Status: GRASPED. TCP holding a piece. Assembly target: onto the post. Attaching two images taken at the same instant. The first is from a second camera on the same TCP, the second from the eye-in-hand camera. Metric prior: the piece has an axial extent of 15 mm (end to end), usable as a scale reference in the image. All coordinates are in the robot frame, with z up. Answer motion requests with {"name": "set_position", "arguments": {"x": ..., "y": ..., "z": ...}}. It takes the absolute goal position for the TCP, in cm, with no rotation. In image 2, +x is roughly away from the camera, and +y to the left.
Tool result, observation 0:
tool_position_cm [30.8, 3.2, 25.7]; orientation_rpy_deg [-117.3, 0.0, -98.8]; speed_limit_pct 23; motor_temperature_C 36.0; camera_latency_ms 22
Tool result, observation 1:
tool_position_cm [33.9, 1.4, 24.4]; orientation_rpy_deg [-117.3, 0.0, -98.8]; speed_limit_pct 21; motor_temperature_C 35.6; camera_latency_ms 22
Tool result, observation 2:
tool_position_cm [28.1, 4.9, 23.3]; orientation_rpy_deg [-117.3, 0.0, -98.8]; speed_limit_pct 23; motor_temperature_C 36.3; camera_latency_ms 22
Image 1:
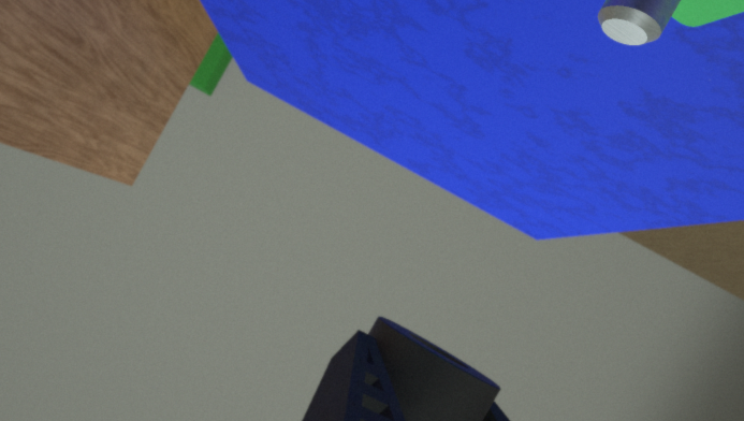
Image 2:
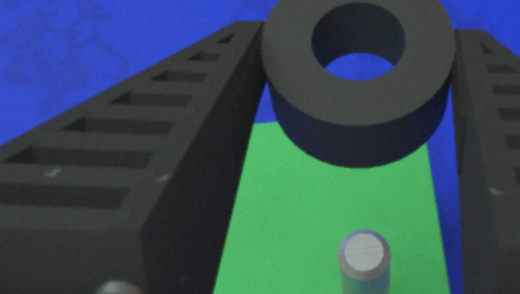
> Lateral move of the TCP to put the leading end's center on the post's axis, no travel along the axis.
{"name": "set_position", "arguments": {"x": 28.1, "y": 4.9, "z": 23.3}}
